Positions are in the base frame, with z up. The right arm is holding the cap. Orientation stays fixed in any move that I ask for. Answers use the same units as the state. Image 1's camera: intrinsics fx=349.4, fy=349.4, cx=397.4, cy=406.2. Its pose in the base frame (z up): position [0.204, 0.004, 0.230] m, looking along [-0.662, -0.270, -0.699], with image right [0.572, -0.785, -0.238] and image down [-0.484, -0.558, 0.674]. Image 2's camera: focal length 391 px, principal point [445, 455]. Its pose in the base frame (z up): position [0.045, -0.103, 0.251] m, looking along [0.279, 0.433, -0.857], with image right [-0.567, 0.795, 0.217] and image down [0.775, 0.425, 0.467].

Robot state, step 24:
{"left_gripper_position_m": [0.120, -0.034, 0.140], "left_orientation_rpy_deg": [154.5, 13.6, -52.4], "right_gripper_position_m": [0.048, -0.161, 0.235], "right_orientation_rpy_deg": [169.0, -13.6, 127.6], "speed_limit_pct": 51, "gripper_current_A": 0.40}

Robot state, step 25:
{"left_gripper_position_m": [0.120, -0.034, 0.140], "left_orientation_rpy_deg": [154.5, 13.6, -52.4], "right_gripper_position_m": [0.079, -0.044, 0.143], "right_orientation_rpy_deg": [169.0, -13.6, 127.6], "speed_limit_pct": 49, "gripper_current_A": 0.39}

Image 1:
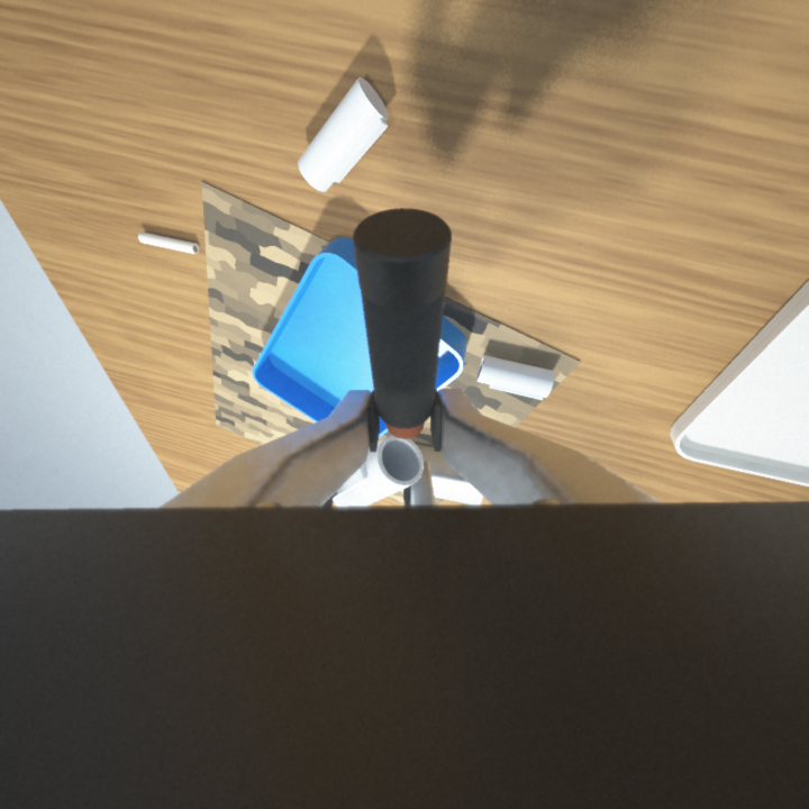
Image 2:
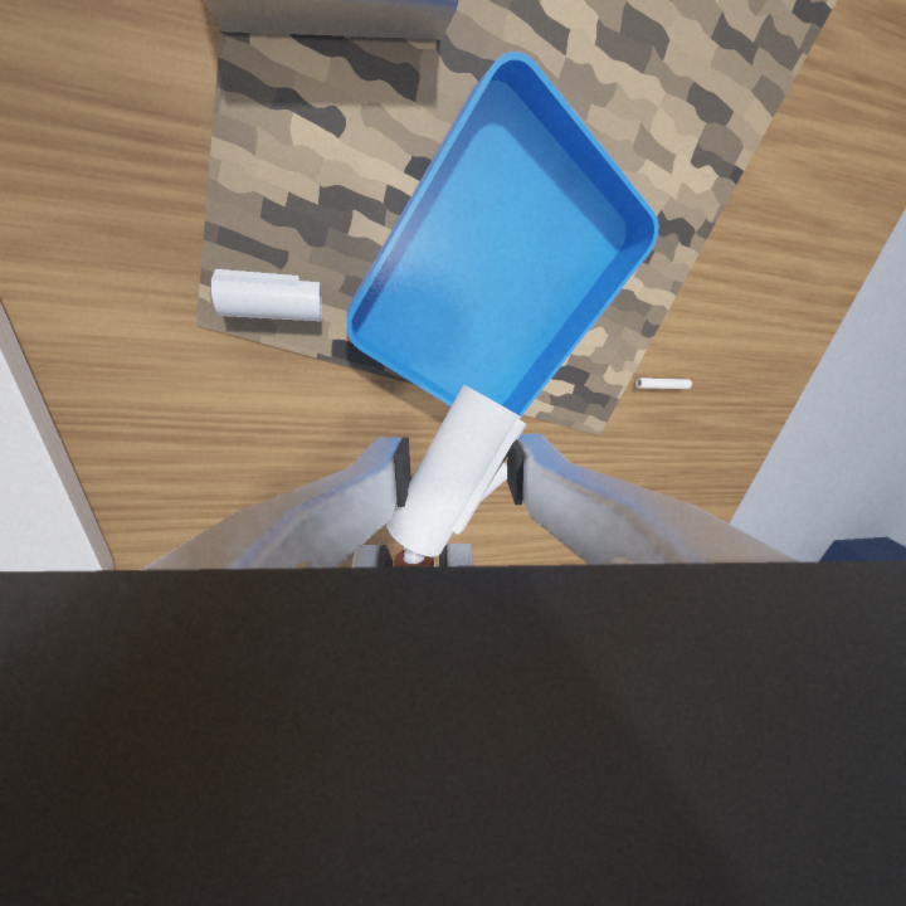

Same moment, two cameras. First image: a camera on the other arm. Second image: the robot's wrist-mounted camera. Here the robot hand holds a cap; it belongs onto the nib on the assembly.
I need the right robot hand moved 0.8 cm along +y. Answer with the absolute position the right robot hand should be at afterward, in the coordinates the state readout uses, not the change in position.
[0.079, -0.036, 0.143]

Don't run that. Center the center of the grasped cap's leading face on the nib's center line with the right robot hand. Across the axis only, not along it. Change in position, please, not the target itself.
[0.001, 0.001, -0.008]
